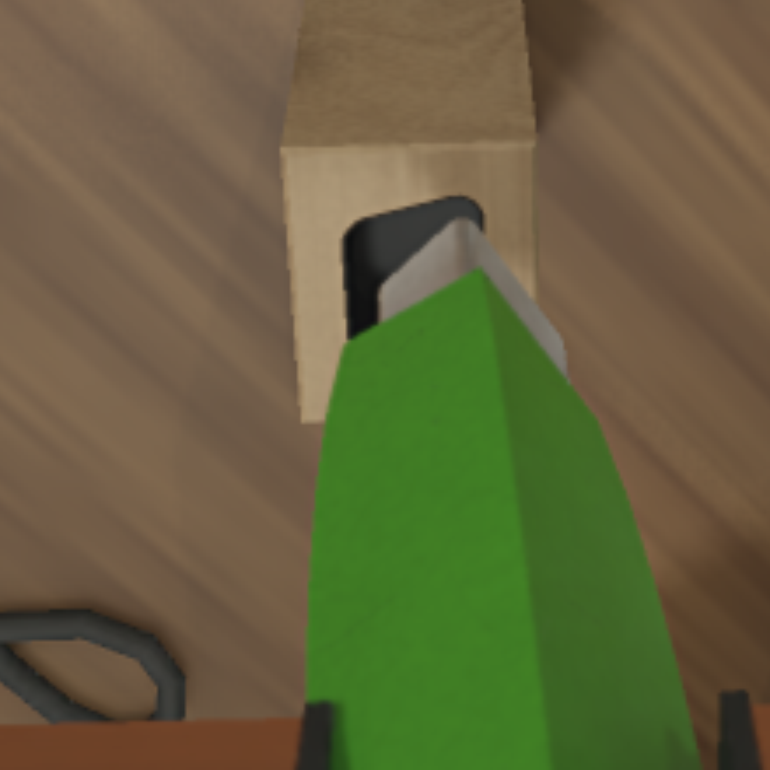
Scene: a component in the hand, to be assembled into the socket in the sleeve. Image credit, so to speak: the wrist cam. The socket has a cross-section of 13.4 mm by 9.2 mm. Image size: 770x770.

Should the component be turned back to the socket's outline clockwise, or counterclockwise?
clockwise
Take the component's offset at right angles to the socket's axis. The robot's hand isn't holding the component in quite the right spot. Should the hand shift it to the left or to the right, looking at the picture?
It should shift it to the left.
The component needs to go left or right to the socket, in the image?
Left
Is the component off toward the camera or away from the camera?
toward the camera
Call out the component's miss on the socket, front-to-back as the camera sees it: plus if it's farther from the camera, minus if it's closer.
-5 mm
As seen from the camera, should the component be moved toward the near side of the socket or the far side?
far
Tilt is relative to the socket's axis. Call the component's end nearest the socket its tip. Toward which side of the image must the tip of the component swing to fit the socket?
Right
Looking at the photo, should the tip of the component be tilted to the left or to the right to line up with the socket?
To the right.
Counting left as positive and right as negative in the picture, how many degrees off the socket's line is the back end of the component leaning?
-3°
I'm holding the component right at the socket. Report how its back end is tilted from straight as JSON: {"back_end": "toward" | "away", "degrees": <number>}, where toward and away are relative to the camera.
{"back_end": "away", "degrees": 6}
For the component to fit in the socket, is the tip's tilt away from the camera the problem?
No
